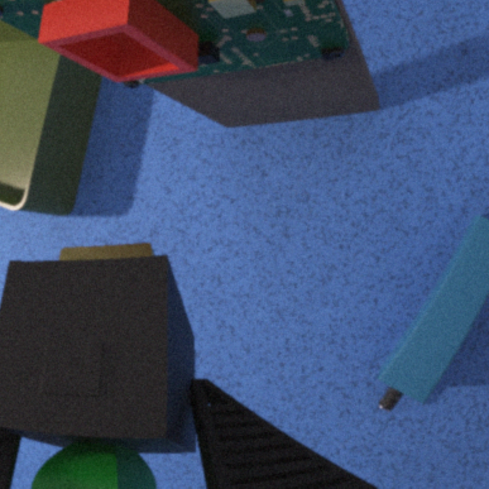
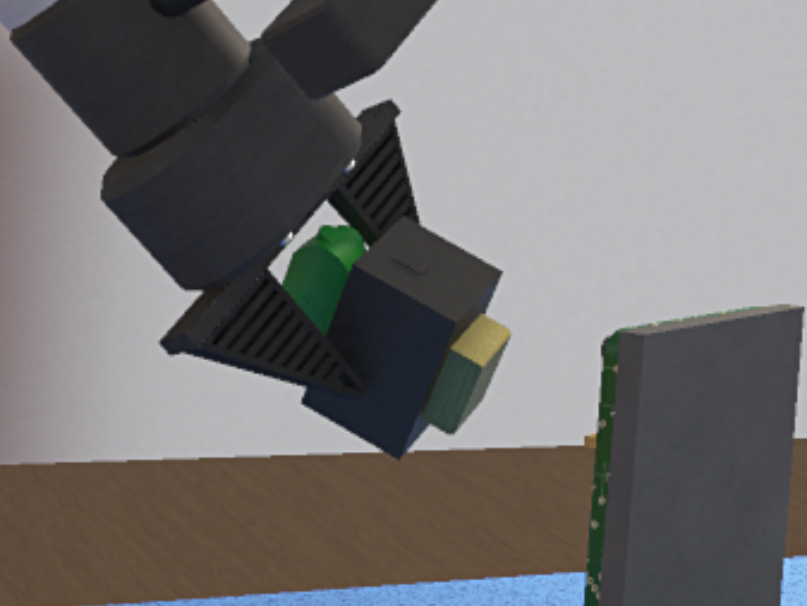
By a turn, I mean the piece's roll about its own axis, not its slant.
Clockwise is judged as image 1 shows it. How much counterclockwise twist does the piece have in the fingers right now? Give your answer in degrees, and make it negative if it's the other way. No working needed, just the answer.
18

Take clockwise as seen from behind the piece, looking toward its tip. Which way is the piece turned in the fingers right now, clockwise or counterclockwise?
Counterclockwise

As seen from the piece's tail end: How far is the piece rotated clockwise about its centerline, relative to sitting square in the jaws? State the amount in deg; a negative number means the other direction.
-18
